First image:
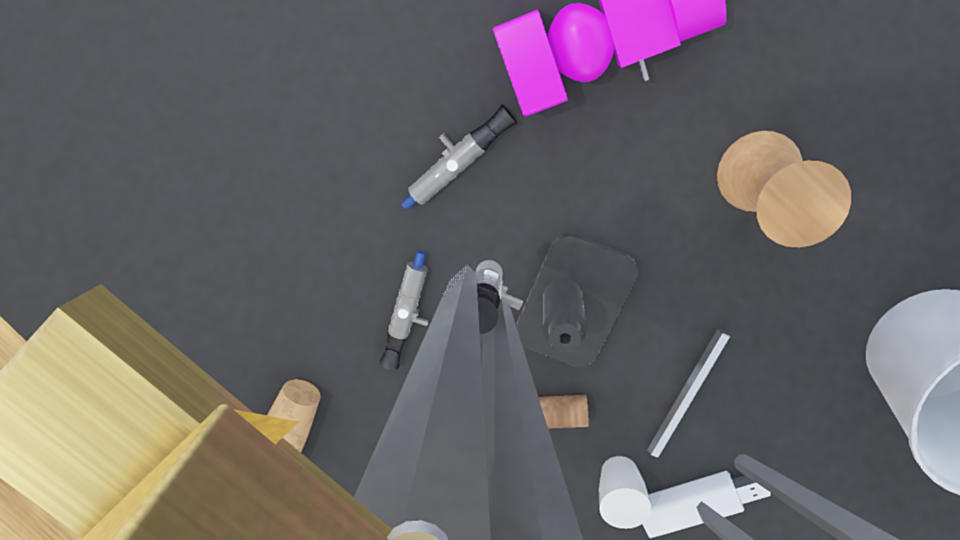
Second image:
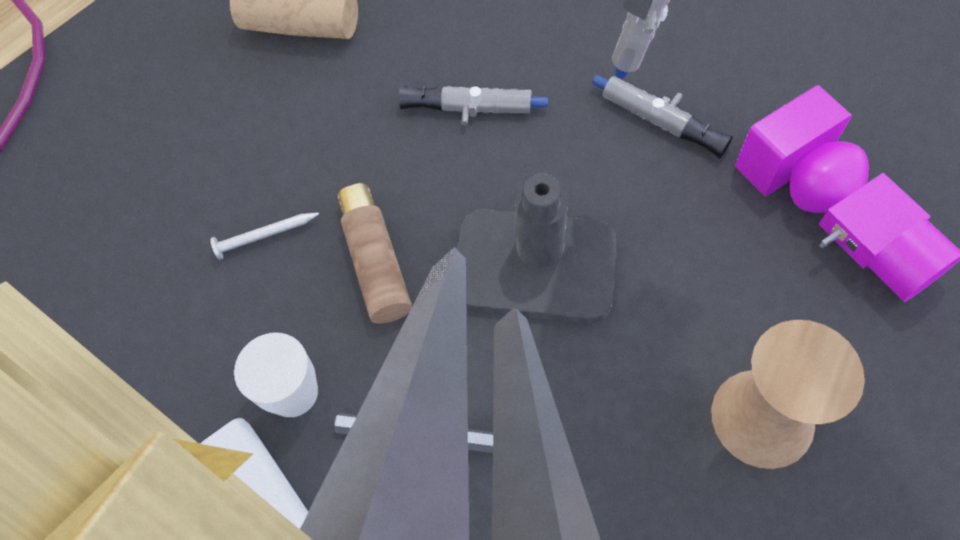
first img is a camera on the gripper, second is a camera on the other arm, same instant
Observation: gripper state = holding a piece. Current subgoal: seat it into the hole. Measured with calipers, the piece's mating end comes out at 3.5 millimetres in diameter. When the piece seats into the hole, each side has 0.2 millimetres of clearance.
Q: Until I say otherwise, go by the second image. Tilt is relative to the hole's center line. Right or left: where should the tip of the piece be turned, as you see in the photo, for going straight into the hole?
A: right
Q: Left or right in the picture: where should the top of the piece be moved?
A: Left
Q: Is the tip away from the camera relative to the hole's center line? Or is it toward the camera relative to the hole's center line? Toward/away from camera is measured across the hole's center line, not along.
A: Away
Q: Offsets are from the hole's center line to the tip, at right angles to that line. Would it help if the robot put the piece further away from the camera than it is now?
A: No
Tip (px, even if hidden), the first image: (489, 269)
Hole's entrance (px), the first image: (565, 338)
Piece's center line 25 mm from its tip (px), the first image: (485, 288)
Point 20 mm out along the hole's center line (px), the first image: (567, 370)
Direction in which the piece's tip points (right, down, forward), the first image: [0.06, -0.21, 0.98]
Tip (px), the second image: (620, 75)
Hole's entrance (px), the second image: (541, 189)
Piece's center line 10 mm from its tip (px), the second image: (630, 50)
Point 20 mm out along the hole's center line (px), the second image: (542, 147)
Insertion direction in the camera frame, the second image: [0.06, 0.45, 0.89]
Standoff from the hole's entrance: 0.0109 m
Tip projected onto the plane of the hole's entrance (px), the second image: (616, 99)
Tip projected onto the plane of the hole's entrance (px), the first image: (492, 256)
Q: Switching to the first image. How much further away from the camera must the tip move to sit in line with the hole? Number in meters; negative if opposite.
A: 0.0275
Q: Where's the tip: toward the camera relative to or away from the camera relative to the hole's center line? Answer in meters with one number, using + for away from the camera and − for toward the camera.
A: -0.0275
